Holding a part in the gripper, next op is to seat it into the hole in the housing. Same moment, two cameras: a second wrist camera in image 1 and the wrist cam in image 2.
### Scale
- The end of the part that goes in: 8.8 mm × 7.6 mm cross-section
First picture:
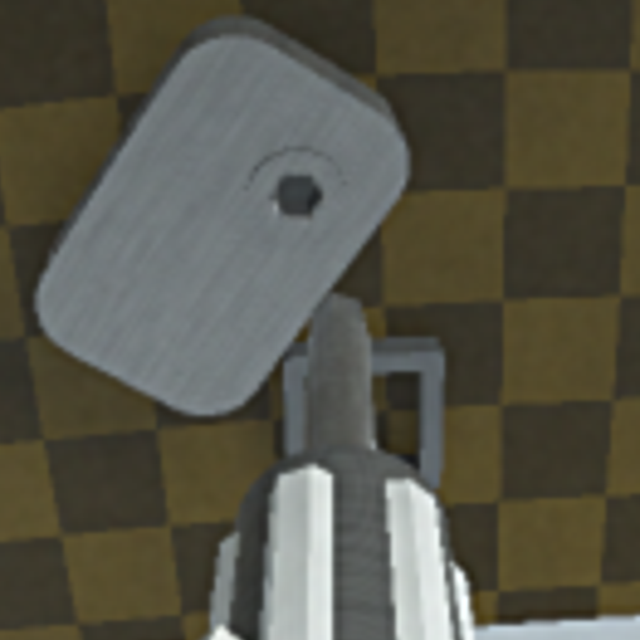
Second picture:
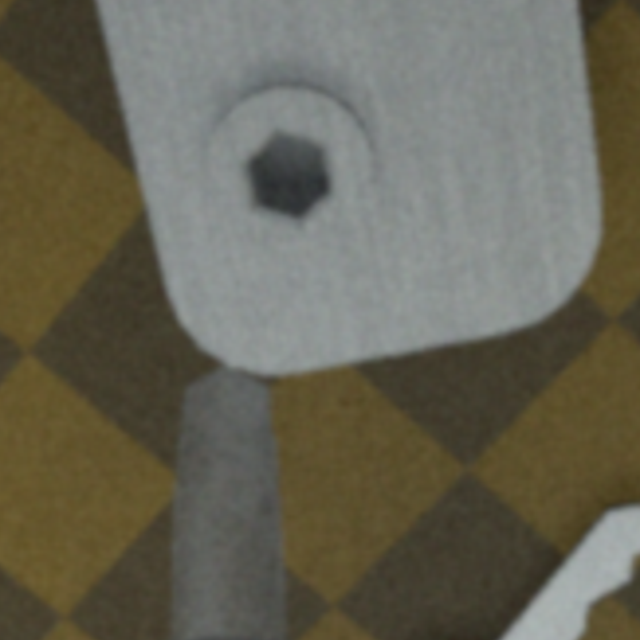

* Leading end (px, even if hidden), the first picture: (338, 317)
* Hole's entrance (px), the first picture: (297, 197)
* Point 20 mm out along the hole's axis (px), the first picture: (302, 233)
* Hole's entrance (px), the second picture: (289, 178)
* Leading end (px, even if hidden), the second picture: (226, 410)
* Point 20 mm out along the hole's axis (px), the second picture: (278, 238)
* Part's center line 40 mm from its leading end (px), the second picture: (228, 604)
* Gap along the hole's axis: 59 mm
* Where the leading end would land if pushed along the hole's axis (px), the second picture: (266, 206)
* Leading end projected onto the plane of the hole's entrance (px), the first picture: (318, 196)
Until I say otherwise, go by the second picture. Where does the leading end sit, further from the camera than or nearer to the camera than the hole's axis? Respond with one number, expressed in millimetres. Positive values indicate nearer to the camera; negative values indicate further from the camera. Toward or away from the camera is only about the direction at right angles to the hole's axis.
-3
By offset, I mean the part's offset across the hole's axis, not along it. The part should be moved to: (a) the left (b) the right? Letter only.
b
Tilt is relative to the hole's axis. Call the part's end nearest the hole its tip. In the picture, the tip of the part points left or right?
left
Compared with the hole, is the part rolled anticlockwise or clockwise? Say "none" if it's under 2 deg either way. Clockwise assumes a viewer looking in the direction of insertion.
Clockwise
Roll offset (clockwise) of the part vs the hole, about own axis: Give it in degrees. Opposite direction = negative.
+12
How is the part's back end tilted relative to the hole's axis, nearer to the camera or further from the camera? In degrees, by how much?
Nearer, 1 deg
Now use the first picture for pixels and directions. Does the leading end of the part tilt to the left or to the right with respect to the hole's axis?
Right
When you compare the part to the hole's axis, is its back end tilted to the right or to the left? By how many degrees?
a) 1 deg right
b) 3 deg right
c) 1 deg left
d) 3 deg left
d
